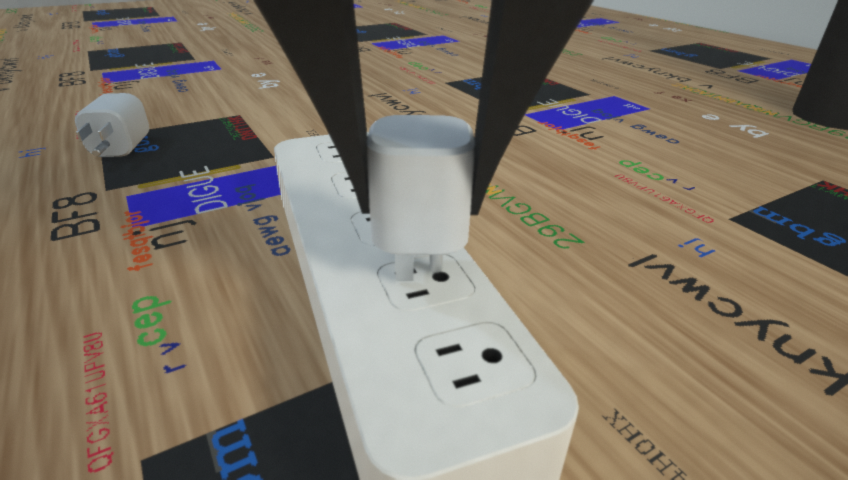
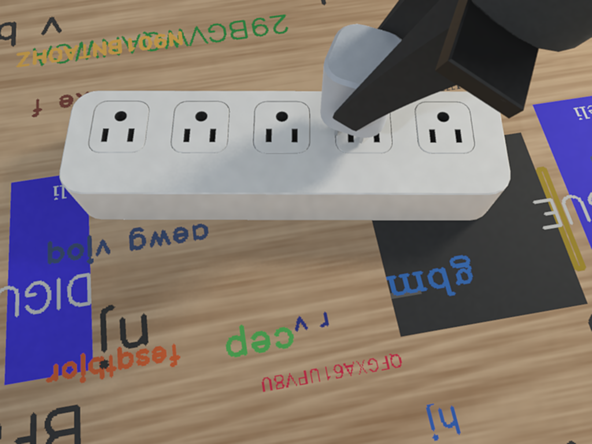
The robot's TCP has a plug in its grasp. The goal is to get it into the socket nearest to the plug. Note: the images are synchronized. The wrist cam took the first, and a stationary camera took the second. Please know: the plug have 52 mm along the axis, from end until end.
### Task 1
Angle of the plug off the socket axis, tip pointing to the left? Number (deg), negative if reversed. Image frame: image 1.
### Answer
0
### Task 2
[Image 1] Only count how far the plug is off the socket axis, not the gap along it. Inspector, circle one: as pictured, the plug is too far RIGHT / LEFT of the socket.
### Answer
Left
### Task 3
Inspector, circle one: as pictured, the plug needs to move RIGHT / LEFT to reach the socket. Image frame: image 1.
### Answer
Right
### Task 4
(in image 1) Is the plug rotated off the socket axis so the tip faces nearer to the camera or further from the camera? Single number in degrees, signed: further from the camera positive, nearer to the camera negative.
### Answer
0
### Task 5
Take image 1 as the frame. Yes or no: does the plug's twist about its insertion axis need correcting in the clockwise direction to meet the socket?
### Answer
No
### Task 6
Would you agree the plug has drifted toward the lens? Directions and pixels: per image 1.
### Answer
No
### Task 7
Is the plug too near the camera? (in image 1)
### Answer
No
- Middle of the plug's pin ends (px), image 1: [419, 269]
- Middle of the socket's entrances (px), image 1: [425, 280]
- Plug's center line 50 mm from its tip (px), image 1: [420, 137]
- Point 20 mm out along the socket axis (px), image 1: [426, 232]
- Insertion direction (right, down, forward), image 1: [-0.01, 0.84, 0.55]
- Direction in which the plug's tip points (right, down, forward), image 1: [-0.01, 0.84, 0.55]
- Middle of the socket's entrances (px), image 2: [363, 126]
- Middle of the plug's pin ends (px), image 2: [353, 126]
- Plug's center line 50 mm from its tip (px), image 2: [365, 58]
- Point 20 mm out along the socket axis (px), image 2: [368, 103]
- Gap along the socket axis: 1.2 mm
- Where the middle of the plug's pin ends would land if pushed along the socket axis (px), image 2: [352, 127]
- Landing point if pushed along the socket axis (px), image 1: [419, 272]
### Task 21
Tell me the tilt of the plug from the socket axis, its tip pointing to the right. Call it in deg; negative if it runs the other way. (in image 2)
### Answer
0
